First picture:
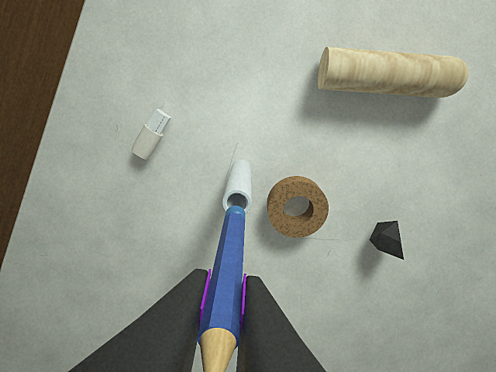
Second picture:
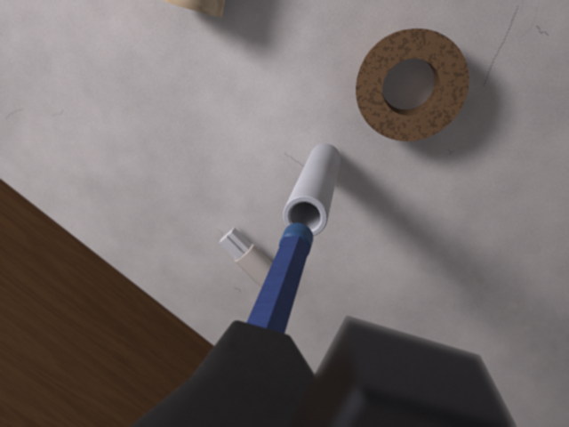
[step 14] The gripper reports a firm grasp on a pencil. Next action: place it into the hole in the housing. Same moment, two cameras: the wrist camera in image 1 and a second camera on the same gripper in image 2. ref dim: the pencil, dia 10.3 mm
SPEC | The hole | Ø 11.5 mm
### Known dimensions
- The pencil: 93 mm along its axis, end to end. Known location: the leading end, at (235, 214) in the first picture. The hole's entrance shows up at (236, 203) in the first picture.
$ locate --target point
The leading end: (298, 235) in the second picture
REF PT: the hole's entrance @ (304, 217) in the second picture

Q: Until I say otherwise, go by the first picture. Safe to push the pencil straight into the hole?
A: Yes. It's lined up and straight, so guide it straight in.
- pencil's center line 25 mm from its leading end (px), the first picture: (232, 236)
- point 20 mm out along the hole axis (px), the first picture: (235, 217)
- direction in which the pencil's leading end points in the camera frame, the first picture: [0.01, -0.29, 0.96]
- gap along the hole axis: 1.53 cm
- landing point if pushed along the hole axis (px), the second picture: (305, 217)
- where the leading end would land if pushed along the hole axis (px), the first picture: (236, 203)
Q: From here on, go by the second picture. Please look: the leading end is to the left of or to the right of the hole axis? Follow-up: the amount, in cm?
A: 0.00 cm
